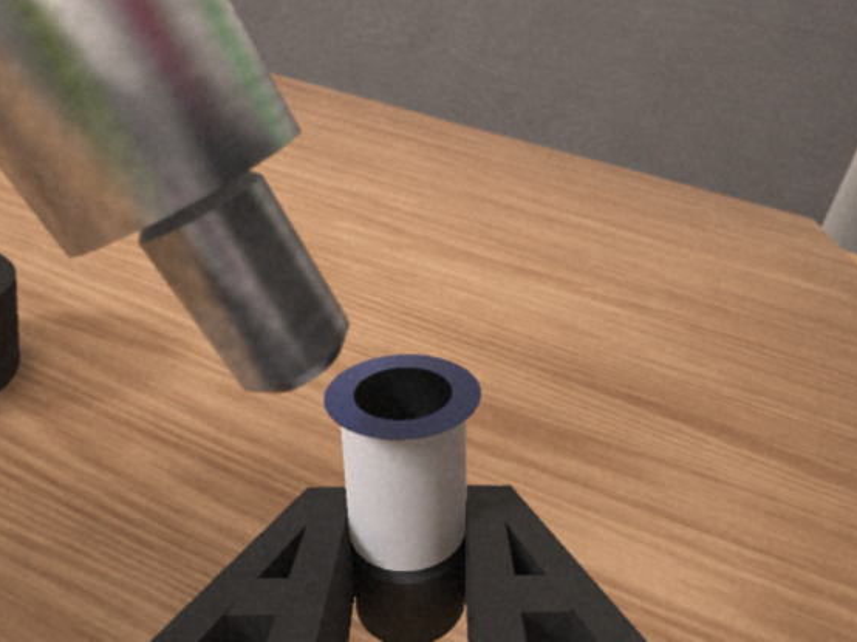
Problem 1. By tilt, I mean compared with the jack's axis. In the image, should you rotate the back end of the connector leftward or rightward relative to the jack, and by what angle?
Rightward, 25°
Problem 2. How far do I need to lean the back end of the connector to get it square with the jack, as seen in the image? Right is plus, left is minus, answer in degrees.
25°
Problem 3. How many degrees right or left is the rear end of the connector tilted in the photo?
25° left.
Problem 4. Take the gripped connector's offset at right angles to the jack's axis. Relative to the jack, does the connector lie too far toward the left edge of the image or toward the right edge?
It lies too far toward the left edge.
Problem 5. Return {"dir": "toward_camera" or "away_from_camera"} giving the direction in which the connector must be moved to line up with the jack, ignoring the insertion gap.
{"dir": "away_from_camera"}
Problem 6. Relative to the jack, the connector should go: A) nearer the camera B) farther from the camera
B
